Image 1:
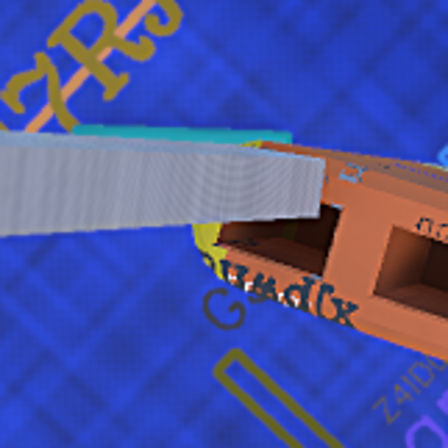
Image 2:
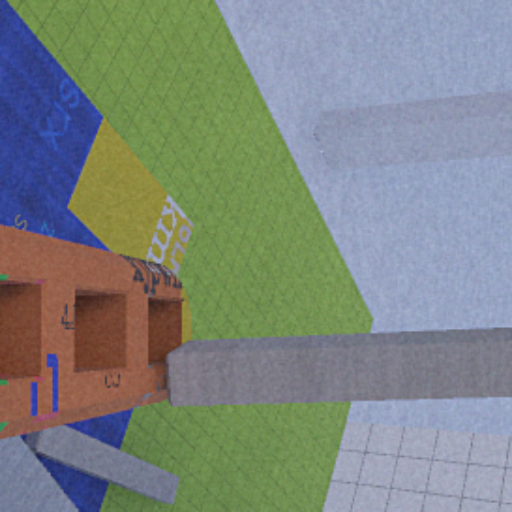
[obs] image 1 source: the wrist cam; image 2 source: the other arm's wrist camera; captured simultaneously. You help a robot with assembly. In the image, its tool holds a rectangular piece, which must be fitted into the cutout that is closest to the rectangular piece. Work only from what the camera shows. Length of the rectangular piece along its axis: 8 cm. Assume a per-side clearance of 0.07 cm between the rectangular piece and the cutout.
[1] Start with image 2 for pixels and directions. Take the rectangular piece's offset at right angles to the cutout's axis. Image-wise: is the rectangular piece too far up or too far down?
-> Too far down

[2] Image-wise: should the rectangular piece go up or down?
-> Up

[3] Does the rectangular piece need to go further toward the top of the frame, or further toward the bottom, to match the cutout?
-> Further toward the top

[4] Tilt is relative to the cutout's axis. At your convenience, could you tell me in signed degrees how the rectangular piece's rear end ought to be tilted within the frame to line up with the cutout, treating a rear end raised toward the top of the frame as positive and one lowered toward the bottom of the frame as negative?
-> -2.8°

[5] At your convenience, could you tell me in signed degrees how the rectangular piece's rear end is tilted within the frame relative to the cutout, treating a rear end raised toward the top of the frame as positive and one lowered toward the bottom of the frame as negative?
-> +2.8°

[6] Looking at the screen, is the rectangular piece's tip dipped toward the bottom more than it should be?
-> Yes

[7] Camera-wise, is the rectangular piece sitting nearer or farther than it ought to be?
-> farther

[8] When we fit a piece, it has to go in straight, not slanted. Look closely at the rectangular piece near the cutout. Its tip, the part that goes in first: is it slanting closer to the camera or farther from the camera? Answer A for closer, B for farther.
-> A
